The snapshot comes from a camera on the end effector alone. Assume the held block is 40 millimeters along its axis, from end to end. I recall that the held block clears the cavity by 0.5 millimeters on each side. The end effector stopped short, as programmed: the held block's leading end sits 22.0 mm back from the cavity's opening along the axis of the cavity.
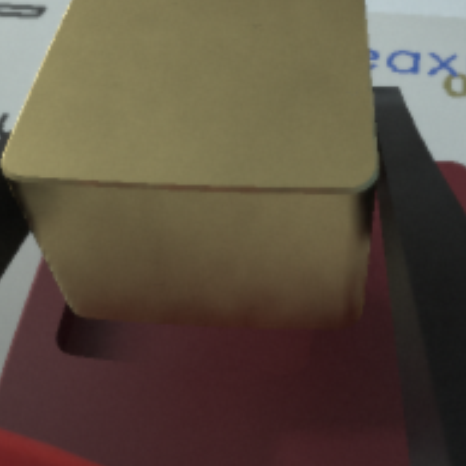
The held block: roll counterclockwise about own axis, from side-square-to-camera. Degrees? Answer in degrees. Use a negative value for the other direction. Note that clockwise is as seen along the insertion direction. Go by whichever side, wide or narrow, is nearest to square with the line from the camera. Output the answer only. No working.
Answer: -12.2

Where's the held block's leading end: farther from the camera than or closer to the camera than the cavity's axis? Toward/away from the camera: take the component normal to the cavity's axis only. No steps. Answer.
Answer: closer

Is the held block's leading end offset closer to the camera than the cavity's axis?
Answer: yes

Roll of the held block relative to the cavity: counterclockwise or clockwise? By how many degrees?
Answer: counterclockwise, 2.8 degrees

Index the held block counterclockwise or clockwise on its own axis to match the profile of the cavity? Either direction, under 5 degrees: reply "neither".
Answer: neither

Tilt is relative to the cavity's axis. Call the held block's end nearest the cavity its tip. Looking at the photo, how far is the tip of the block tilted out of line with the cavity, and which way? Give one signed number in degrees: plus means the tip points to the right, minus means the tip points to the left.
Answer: -1.9°

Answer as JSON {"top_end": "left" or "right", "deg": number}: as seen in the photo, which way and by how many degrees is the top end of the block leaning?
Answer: {"top_end": "right", "deg": 1.9}

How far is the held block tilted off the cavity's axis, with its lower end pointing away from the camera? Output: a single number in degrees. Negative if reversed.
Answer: 3.0
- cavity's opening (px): (194, 260)
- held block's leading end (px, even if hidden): (222, 208)
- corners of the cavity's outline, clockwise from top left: (110, 168), (320, 175), (308, 375), (50, 352)
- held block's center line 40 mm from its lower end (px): (201, 56)
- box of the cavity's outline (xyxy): [50, 168, 320, 375]
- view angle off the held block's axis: 37.9 degrees
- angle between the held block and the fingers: 65.5 degrees
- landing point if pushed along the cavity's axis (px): (236, 270)
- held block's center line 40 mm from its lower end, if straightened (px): (191, 50)
